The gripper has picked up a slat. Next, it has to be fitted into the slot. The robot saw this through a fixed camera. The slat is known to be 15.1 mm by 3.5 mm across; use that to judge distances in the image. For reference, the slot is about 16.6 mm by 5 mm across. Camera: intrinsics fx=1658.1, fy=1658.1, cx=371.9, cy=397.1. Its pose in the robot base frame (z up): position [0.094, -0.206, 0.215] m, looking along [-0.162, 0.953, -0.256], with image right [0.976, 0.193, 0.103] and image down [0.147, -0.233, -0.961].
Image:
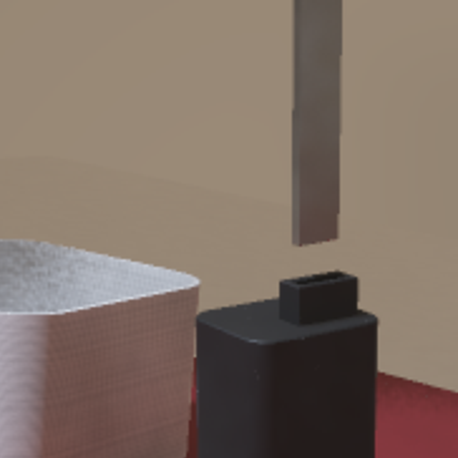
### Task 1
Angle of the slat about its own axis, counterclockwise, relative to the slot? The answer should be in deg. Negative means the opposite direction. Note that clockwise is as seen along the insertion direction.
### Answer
3.5
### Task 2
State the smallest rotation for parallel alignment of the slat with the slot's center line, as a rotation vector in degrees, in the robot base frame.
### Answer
[0, 0, 0]
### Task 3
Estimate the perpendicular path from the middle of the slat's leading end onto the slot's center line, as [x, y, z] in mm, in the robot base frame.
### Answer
[2.2, -3.7, -0.1]
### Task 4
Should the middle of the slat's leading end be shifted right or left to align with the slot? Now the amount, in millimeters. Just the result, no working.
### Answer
right, 1 mm
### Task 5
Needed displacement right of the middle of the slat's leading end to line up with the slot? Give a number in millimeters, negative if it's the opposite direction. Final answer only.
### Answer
1
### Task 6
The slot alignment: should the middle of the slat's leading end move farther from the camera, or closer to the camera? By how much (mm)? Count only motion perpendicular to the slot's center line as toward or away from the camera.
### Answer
Hard to tell from this view: somewhere between 7 mm closer and 5 mm farther. I'd look again from closer, or from another side.
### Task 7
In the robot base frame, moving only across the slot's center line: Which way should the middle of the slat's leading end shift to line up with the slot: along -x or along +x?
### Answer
+x
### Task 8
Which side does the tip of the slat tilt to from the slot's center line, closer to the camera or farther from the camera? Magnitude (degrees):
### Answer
0.0°
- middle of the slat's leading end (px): [315, 241]
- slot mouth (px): [319, 278]
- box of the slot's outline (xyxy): [291, 272, 346, 284]
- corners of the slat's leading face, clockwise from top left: [291, 244], [331, 237], [338, 239], [299, 246]
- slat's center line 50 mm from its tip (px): [317, 70]
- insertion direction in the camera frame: [-0.02, 0.95, 0.32]
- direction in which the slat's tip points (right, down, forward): [-0.02, 0.95, 0.32]
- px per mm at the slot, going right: 3.4
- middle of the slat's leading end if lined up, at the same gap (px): [319, 245]
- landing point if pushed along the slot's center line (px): [314, 275]
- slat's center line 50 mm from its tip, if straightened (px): [317, 70]
